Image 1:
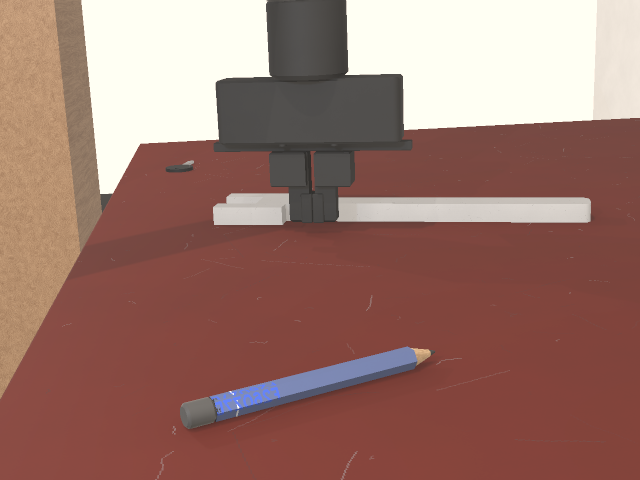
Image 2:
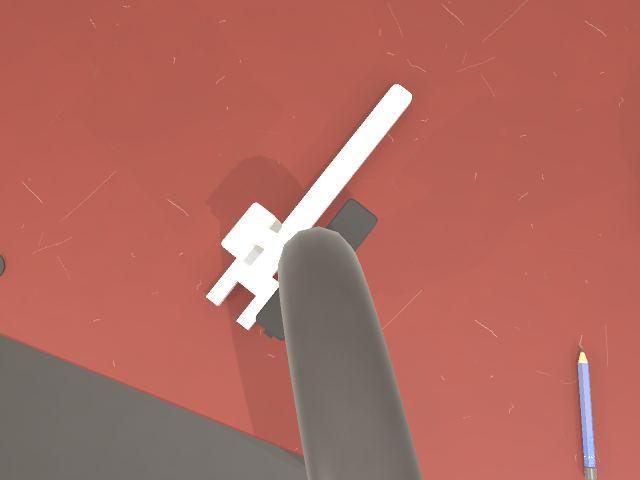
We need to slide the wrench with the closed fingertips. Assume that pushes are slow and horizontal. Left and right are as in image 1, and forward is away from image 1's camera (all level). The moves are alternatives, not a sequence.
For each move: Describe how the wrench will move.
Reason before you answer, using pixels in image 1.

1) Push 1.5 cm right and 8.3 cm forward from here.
Center of mass: [382, 209]
Path: [314, 220] to [335, 195]
Looking along the push, its line passes 4.1 cm left of the center of mass.
Pushing on the left turns it clockwise.
Answer: It slides, and turns clockwise by about 25° (seen from above).

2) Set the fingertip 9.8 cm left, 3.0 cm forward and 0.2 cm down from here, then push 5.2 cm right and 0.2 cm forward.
Center of mass: [382, 209]
Path: [176, 218] to [251, 215]
Looking along the push, its line passes 0.2 cm left of the center of mass.
That leaves almost no lever to turn it.
Answer: It slides along with almost no turn.
